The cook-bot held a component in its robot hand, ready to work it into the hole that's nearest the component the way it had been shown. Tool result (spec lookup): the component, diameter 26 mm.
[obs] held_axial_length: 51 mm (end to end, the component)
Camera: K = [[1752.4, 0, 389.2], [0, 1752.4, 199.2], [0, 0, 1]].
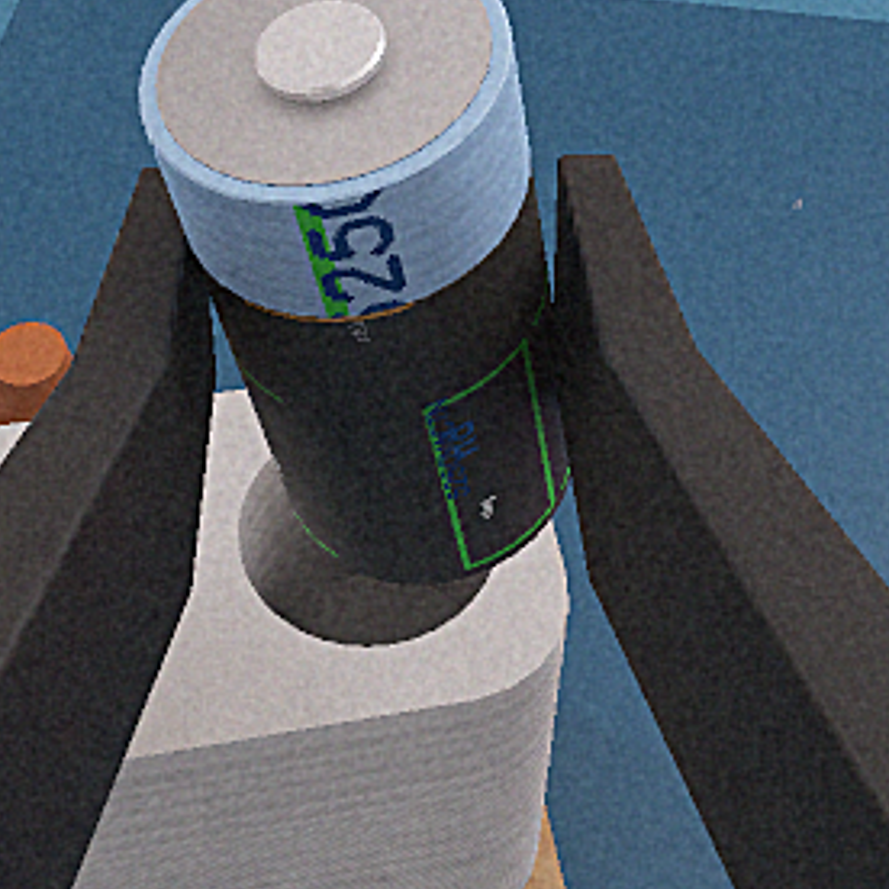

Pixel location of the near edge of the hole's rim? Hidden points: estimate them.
[369, 646]

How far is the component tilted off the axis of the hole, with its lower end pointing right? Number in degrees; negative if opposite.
9

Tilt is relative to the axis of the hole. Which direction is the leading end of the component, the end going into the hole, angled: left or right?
right

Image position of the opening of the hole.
[368, 526]

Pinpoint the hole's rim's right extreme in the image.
[499, 523]

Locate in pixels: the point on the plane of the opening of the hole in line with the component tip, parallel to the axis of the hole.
[428, 602]

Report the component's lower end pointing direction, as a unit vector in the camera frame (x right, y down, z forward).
[0.16, 0.65, 0.74]

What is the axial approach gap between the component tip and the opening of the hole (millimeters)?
26 mm

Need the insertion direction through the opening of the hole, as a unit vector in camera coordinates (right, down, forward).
[0.01, 0.66, 0.75]

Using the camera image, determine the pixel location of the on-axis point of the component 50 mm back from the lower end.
[322, 56]

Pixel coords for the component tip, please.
[429, 456]

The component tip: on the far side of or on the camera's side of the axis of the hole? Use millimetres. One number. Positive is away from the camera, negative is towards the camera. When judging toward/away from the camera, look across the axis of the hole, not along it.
-9

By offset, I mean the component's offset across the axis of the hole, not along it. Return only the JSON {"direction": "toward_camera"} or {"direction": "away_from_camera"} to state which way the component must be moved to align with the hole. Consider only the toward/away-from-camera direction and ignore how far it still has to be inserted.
{"direction": "away_from_camera"}

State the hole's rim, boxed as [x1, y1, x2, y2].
[237, 418, 499, 646]
